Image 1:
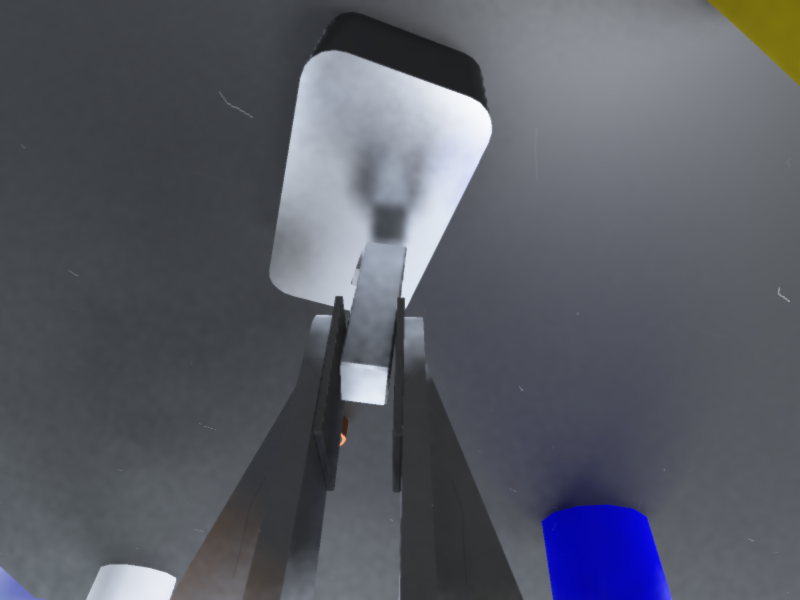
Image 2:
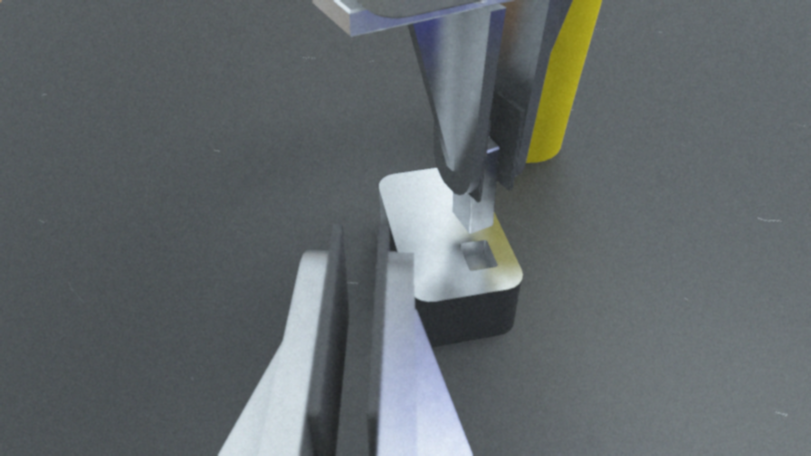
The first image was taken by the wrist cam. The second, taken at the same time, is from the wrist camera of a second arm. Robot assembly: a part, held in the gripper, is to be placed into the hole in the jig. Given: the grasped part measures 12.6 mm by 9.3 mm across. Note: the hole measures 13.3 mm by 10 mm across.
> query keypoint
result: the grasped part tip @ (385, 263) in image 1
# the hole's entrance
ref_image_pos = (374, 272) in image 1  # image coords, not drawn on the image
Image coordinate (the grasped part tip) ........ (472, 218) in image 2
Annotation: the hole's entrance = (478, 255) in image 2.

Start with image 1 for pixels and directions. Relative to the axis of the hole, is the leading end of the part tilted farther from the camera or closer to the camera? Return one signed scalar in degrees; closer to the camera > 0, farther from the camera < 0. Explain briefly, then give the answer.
If it were straight, the part would be seen about 42° from end-on
It's seen about 43° from end-on
Its tail end leans 43 - 42 = 1° farther from the camera, so its leading end points closer to the camera
So: +1
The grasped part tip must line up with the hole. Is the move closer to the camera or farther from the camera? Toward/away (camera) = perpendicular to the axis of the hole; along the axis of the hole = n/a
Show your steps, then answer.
Image 1: leading end at (385, 263), hole at (374, 272)
Image 2: leading end at (472, 218), hole at (478, 255)
Let g be the gap along the axis, d the offset away from image 1's camera, and s the offset to the right in image 1
s ≈ 2.3 mm
In image 1 it looks -2.5 mm out along the axis: 0.68 g + 0.73 d - 0.01 s = -2.5
In image 2 it looks 12.1 mm out along the axis: 0.7 g - 0.6 d + 0.37 s = 12.1
Solving: g = 7.3 mm, d = -10.2 mm
So: Farther
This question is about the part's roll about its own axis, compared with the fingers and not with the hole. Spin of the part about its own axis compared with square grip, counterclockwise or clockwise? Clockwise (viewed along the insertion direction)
Clockwise
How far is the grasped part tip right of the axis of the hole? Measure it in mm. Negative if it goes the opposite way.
+2.3
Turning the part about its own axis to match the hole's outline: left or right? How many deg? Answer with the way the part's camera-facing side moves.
Right, 13 deg
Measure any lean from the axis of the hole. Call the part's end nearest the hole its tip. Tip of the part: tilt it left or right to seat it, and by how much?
Left by 2°
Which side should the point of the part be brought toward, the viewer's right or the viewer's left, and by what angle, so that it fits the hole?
The viewer's left, 2°
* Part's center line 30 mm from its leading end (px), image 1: (366, 369)
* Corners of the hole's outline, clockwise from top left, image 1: (362, 248), (400, 259), (385, 294), (350, 284)
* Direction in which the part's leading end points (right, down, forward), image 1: [0.10, -0.73, 0.68]
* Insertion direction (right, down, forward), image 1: [0.06, -0.72, 0.70]
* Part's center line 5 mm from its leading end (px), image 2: (472, 208)
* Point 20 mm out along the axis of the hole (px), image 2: (483, 211)
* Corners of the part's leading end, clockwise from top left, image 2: (453, 212), (474, 204), (491, 225), (470, 233)
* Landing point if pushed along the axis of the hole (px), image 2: (470, 234)
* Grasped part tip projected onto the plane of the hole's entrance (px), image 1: (387, 243)
